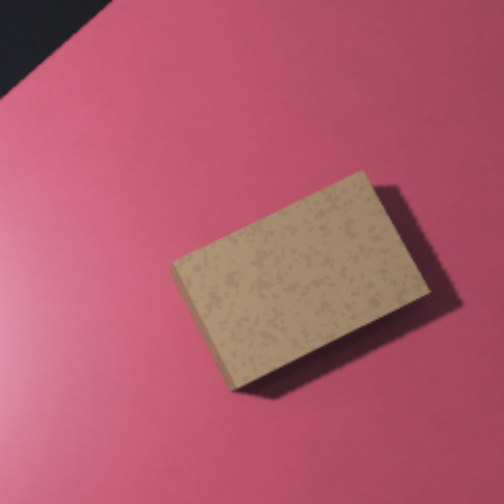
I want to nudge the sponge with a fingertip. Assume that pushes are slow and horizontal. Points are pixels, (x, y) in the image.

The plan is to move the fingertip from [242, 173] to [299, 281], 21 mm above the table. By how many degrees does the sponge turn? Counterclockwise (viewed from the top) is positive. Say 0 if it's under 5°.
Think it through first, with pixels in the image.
In the image, it goes mostly down.
The center of mass is at [295, 282].
The push's line passes through the center of mass.
Pushing down, through the center of mass, slides it with almost no turn.
Answer: 0
